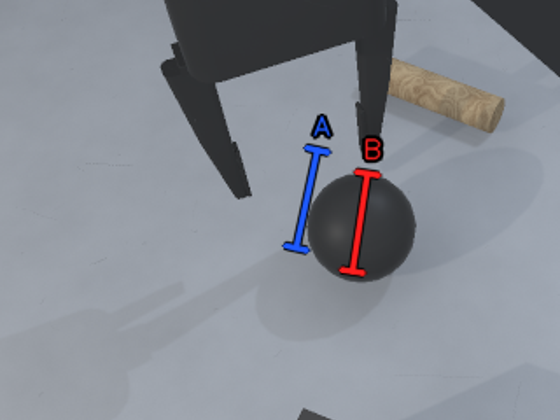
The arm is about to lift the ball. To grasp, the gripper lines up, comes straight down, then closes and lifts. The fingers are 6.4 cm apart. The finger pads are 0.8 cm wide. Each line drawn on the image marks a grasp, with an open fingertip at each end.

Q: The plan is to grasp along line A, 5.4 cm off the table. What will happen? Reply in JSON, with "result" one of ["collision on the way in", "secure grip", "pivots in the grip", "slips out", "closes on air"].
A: {"result": "closes on air"}
